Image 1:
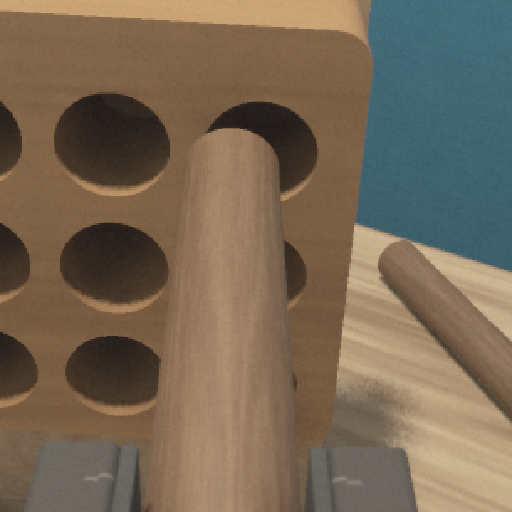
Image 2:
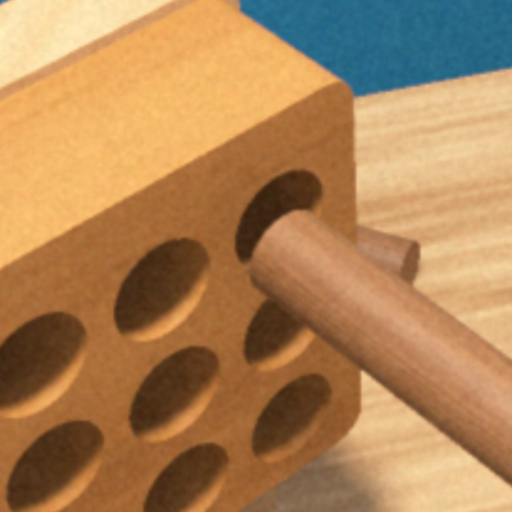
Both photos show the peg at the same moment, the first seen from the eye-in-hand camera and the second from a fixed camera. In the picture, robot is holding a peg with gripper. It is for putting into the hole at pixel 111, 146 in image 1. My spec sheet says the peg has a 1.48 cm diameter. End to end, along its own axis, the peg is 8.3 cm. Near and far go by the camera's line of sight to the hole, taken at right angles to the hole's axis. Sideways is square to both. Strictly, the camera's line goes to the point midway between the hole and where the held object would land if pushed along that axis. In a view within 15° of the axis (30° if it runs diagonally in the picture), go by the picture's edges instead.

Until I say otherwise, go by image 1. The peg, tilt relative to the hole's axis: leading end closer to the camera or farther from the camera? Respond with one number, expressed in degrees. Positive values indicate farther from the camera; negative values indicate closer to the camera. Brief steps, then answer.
If it were straight, the peg would be seen about 29° from end-on
It's seen about 31° from end-on
Its tail end leans 31 - 29 = 2° farther from the camera, so its leading end points closer to the camera
Answer: -2
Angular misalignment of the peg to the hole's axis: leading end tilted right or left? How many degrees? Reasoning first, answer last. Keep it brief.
Leading end at [231, 170]
50 mm back along its center line: [225, 414]
If it were straight, that would be at [206, 399]
The difference has a component of 22.4 px right
At about 9.46 px/mm, that's 22.4 / 9.46 = 2.4 mm
Its tail end leans asin(2.4 / 50) = 3° that way, so its leading end points left
Answer: Left, 3°
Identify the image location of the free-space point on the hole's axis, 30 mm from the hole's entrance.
[73, 250]
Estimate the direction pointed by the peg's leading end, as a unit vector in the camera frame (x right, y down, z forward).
[-0.01, -0.48, 0.88]
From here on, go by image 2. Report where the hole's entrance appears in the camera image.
[162, 290]
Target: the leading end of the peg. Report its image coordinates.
[284, 250]
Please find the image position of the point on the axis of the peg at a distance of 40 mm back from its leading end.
[468, 389]
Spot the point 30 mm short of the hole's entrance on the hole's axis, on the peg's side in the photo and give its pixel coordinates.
[287, 395]
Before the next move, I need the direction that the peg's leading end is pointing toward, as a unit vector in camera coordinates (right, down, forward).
[-0.69, -0.50, 0.53]
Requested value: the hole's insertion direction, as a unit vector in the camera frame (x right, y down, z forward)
[-0.66, -0.49, 0.57]
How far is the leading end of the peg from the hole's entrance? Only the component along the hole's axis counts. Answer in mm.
6.1 mm
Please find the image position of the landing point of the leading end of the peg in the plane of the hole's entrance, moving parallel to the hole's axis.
[259, 231]
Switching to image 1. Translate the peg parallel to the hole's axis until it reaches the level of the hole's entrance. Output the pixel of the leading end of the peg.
[233, 151]
